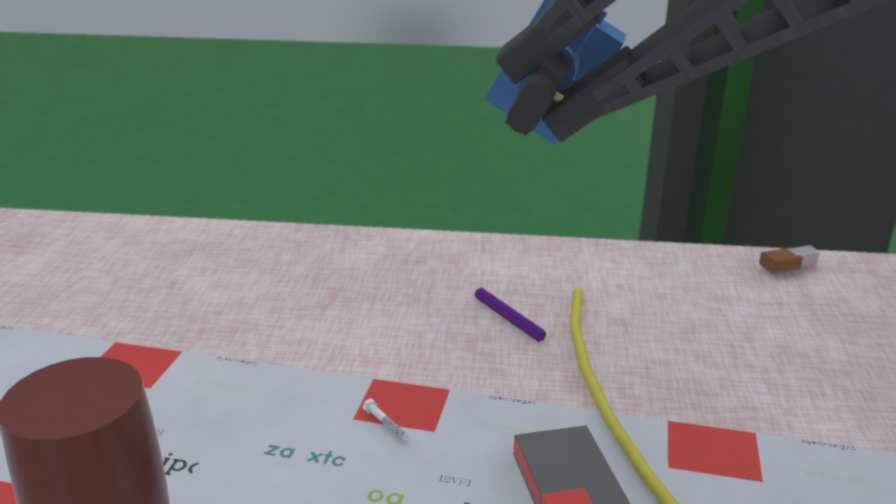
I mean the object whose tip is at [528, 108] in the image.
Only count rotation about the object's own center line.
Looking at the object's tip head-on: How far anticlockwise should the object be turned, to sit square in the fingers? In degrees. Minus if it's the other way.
-20.7
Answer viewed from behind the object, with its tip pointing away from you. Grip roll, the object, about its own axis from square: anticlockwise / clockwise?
clockwise
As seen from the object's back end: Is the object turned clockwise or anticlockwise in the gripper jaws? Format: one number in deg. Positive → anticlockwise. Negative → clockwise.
-20.7
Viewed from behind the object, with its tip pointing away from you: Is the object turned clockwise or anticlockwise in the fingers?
clockwise
